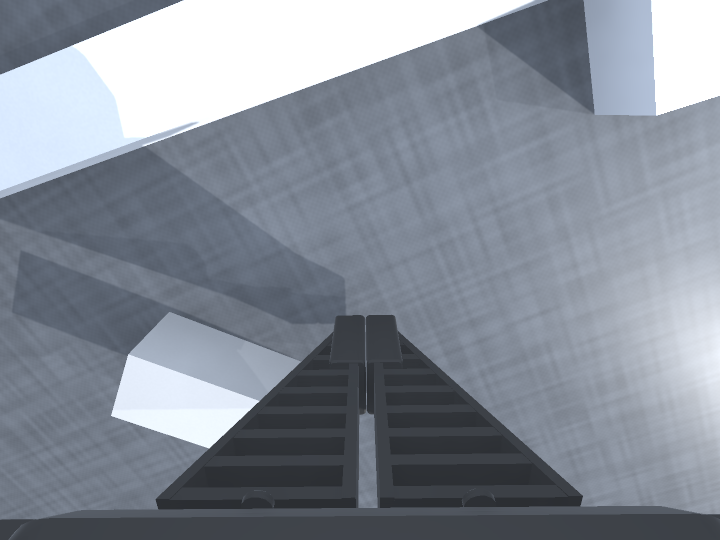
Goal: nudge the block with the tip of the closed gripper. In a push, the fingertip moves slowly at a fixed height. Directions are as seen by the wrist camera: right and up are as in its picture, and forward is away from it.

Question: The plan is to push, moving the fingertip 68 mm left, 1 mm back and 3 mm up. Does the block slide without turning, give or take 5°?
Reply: No.

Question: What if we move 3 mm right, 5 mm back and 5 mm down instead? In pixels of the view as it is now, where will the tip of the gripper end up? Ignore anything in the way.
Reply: [376, 356]
